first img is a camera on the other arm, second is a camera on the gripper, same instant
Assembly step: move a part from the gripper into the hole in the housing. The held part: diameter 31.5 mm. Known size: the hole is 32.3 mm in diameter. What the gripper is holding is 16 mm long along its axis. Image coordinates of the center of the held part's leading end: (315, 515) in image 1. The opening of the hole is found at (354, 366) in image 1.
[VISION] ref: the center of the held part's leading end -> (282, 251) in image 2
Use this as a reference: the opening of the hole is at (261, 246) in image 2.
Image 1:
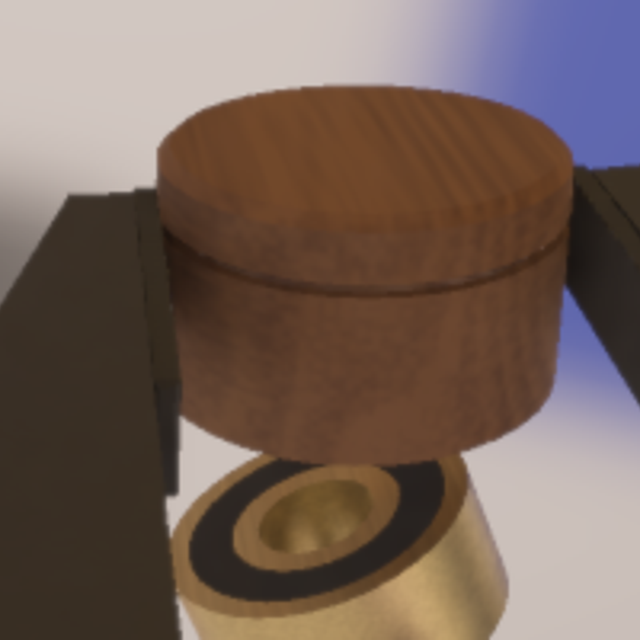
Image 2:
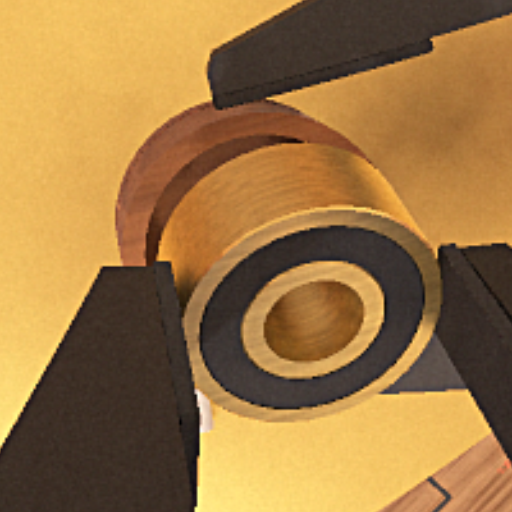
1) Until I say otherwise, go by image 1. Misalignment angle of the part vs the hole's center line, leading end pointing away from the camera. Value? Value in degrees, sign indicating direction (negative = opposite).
-4
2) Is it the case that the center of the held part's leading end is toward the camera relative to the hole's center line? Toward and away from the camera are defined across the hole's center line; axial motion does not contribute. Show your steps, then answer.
Image 1: leading end at (315, 515), hole at (354, 366)
Image 2: leading end at (282, 251), hole at (261, 246)
Let g be the gap along the axis, d the offset away from image 1's camera, and s the offset to the right in image 1
s ≈ -3.0 mm
In image 1 it looks 16.0 mm out along the axis: 0.88 g - 0.47 d - 0.01 s = 16.0
In image 2 it looks 1.7 mm across the axis (right is positive): -0.98 d - 0.18 s = 1.7
Solving: g = 17.5 mm, d = -1.2 mm
Final answer: Yes
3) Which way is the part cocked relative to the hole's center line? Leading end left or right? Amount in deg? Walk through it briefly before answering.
Leading end at (315, 515)
10 mm back along its center line: (345, 583)
If it were straight, that would be at (310, 591)
The difference has a component of 34.3 px right
At about 9.85 px/mm, that's 34.3 / 9.85 = 3.5 mm
Its back end leans asin(3.5 / 10) = 20° that way, so its leading end points left
Final answer: Left, 20°
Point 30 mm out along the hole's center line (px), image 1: (338, 604)
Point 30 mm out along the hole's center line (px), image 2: (301, 300)
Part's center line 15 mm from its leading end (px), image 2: (312, 318)
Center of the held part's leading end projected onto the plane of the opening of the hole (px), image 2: (260, 224)
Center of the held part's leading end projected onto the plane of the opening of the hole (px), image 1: (323, 370)
